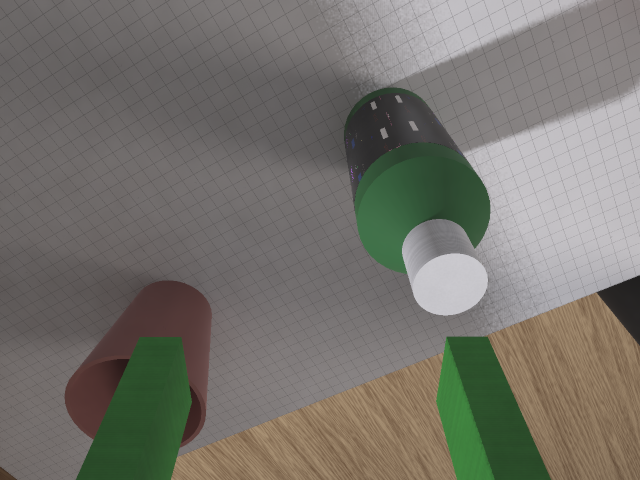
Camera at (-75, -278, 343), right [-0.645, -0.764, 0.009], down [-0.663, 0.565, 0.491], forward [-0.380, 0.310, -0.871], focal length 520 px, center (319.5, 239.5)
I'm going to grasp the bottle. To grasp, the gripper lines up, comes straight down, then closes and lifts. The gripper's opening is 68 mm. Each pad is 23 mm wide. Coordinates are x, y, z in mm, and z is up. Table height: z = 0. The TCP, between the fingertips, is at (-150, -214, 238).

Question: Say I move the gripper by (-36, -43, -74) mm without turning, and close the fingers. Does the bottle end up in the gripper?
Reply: Yes

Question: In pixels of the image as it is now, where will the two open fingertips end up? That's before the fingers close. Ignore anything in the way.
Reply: (369, 234) and (541, 234)

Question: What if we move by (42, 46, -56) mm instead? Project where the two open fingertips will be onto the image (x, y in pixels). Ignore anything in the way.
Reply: (46, 255) and (236, 255)

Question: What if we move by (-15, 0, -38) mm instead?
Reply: (244, 316) and (442, 316)
